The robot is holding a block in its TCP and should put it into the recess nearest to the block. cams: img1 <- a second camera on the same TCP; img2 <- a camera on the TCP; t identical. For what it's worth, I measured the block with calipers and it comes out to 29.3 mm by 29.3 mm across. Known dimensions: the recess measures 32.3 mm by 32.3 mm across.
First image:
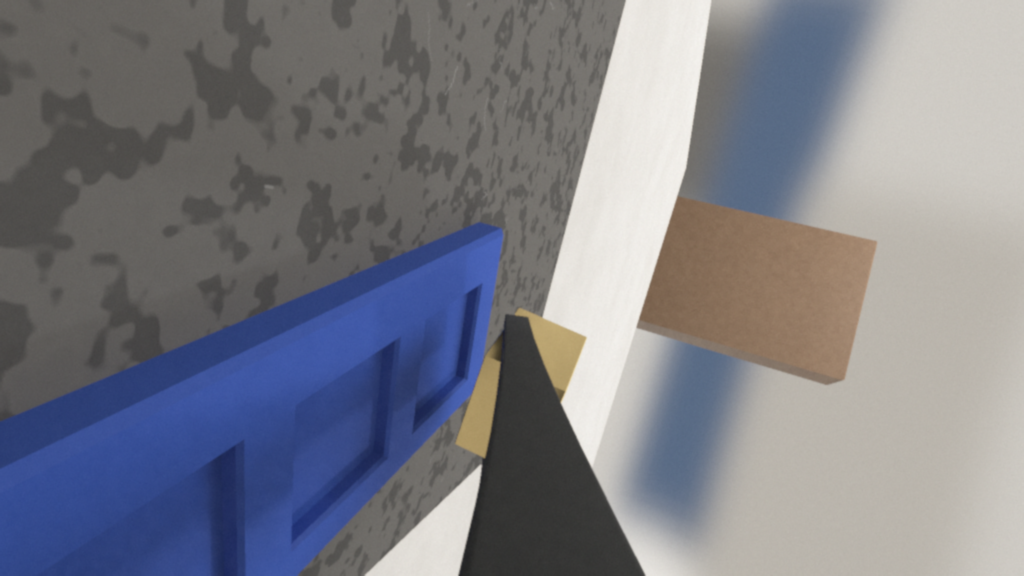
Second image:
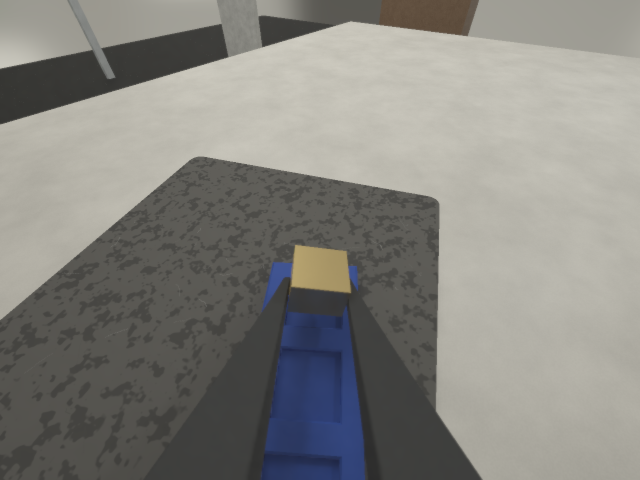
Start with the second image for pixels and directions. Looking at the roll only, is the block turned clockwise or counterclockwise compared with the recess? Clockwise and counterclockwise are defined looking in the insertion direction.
Counterclockwise
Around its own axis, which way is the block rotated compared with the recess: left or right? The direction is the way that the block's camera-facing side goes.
Right
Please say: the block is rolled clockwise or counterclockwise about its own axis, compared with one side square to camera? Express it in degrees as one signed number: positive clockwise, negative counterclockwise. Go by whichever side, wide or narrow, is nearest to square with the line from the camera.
-11
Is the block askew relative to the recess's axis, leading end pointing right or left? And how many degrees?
Left, 10 degrees
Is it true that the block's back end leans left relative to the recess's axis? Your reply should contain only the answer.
No
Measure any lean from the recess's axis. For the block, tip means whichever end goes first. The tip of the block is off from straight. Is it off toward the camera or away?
toward
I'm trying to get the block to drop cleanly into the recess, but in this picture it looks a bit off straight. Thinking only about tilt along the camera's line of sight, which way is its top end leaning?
Away from the camera
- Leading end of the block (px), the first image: (487, 372)
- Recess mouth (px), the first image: (449, 354)
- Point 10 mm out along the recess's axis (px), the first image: (481, 365)
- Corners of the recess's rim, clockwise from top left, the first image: (427, 322), (481, 286), (466, 379), (414, 430)
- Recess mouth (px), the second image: (314, 301)
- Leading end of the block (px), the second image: (315, 292)
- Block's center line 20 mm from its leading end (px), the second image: (320, 268)
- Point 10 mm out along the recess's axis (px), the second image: (314, 292)
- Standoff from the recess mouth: 13 mm
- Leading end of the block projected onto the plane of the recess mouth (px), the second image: (315, 303)
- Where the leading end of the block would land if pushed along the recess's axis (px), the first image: (446, 358)
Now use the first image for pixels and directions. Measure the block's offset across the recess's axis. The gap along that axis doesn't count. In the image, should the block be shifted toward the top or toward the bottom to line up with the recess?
Toward the top
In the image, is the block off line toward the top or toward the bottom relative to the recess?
Toward the bottom
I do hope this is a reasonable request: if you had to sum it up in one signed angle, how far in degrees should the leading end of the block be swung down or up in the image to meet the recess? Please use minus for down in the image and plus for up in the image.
-5°
